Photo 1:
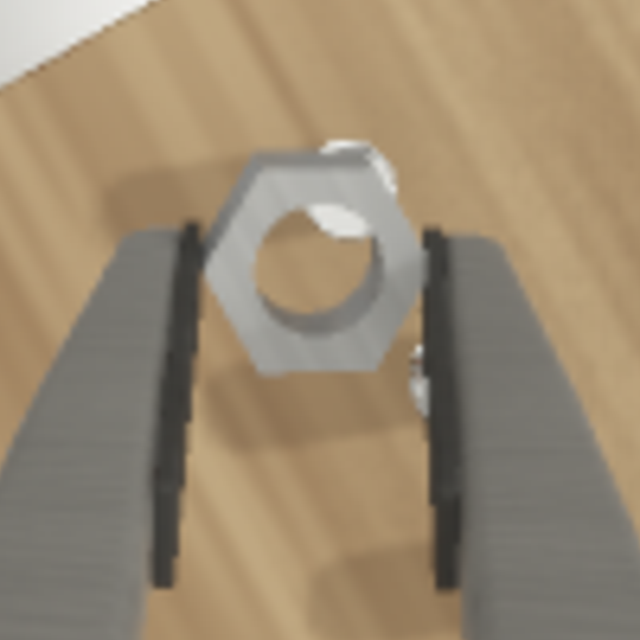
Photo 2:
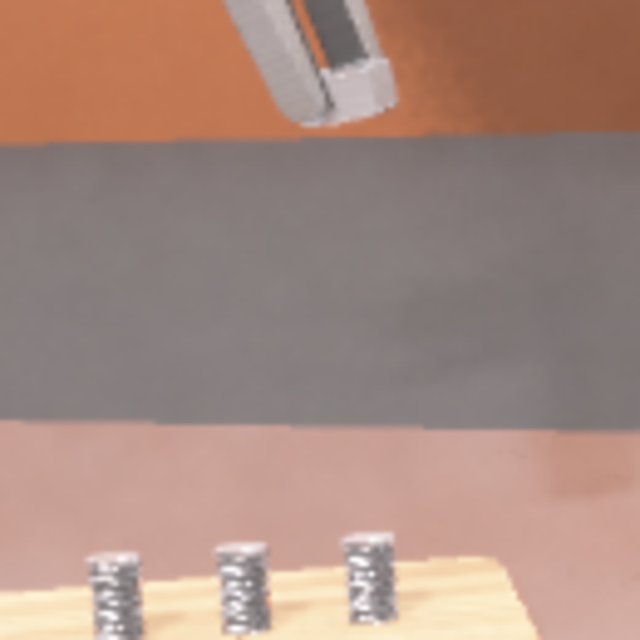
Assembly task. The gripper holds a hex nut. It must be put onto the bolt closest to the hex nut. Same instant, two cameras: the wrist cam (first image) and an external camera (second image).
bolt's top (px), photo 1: (350, 193)
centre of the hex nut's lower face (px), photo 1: (308, 248)
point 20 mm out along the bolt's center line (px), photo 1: (353, 214)
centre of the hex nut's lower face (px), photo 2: (349, 115)
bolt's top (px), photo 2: (367, 536)
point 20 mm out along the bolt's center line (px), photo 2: (355, 360)
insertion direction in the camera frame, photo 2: [0.05, 0.98, 0.19]
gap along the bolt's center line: 47 mm
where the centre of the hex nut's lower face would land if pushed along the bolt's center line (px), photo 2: (378, 532)
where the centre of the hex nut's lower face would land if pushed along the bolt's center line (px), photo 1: (310, 192)
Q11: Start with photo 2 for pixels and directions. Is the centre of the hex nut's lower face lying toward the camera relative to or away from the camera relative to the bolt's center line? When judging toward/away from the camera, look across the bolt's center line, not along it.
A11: away
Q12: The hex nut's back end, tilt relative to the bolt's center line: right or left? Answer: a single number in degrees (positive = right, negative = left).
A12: -9
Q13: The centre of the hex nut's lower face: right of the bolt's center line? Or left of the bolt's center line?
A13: right
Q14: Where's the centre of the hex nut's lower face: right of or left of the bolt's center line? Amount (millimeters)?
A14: 1 mm right
